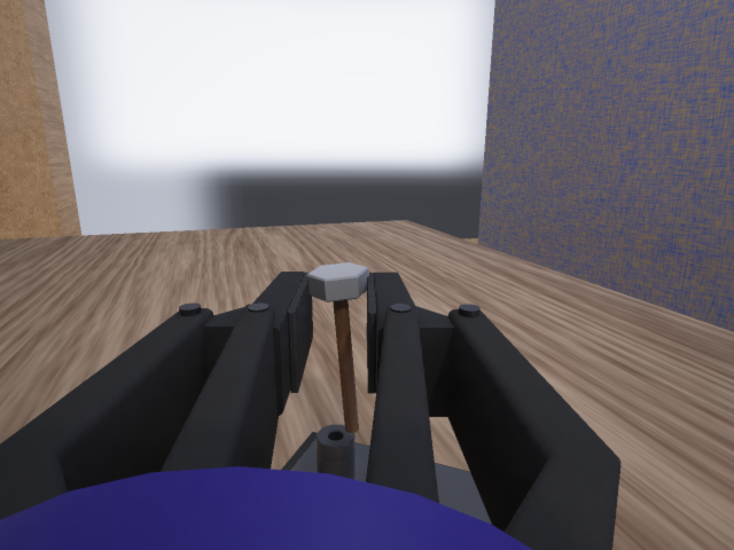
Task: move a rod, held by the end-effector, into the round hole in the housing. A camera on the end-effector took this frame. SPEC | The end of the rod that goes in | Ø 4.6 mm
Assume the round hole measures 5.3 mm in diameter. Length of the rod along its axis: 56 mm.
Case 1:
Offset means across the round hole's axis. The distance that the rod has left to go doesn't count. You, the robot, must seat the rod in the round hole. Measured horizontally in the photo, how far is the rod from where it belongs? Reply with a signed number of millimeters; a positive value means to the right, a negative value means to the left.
+6 mm
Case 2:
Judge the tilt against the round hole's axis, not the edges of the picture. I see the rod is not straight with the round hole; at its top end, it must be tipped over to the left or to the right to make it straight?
It must be tipped to the right.
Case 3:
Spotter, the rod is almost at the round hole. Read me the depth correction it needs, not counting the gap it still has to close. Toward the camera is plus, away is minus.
-2 mm
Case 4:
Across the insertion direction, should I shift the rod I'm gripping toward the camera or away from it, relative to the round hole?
I should shift it away from the camera.
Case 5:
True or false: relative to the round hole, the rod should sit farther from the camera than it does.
True
